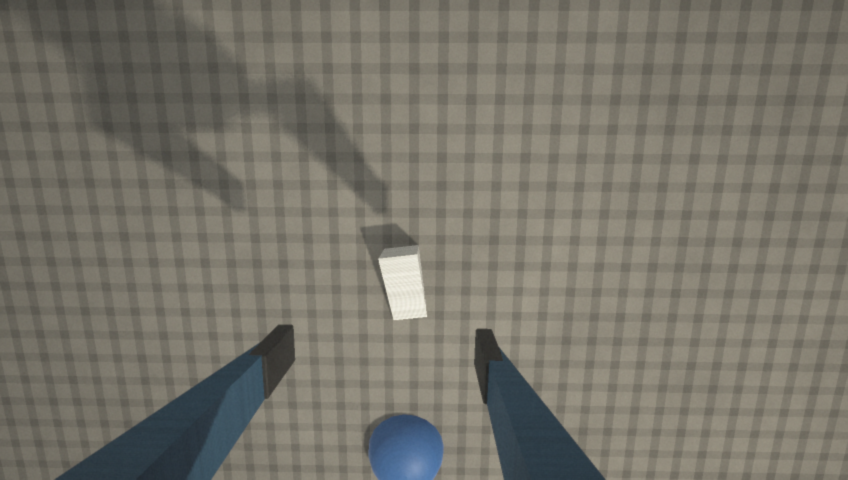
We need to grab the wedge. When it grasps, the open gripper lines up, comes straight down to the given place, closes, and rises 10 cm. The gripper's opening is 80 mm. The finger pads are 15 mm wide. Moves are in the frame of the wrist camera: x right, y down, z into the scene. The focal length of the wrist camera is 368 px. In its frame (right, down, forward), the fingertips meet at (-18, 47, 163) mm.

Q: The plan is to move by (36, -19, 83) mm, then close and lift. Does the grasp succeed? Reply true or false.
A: false

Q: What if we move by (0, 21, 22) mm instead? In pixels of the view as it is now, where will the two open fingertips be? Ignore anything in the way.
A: (310, 371) and (469, 375)

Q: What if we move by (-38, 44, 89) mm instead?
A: (284, 370) and (401, 373)

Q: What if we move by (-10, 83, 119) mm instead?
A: (336, 407) and (440, 409)

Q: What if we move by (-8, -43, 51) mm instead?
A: (312, 245) and (449, 248)
